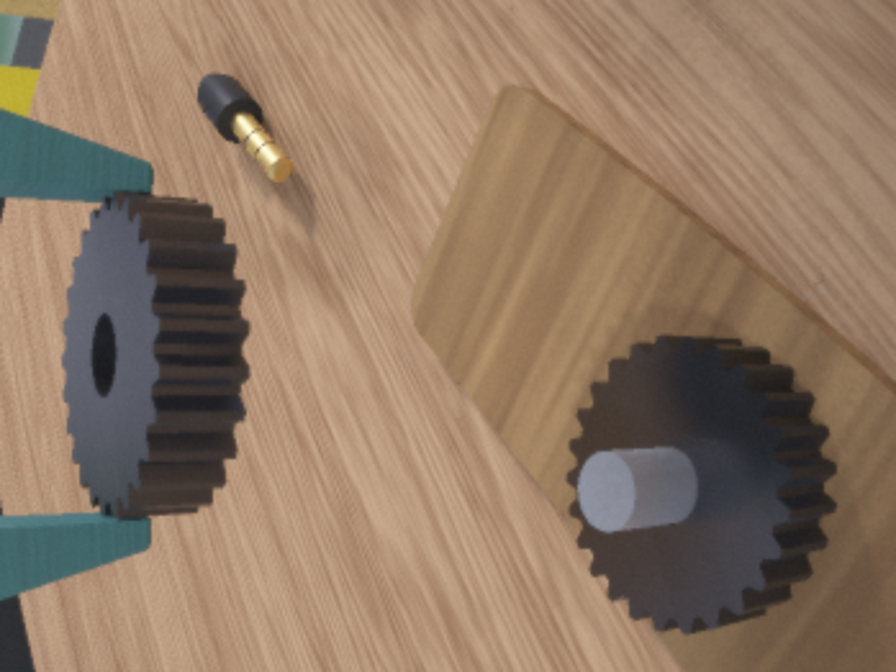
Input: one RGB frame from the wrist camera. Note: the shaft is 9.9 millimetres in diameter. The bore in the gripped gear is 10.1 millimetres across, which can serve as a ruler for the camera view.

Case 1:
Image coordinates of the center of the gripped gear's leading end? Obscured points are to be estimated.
x=183, y=356
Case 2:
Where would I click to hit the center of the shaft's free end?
x=605, y=491
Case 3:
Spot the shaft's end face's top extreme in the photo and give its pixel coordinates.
x=605, y=451
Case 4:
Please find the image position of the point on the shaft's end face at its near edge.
x=635, y=492
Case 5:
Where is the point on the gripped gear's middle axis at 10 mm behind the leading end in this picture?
x=106, y=355
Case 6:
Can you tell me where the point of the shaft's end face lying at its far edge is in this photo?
x=578, y=490
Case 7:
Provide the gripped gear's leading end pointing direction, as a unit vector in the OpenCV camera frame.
[0.83, 0.00, 0.56]
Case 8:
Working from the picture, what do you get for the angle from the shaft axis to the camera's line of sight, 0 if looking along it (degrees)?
45
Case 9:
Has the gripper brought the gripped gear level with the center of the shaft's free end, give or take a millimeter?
No
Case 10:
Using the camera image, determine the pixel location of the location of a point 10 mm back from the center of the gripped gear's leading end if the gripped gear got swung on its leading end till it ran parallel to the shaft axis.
x=106, y=355
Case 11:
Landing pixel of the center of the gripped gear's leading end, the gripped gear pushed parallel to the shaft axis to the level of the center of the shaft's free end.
x=454, y=360
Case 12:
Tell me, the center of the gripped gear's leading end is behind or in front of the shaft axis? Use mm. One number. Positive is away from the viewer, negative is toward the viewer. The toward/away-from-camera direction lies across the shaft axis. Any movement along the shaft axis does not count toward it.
30.1
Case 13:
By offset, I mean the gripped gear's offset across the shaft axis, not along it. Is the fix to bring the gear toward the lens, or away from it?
Toward the lens, 30.1 mm.
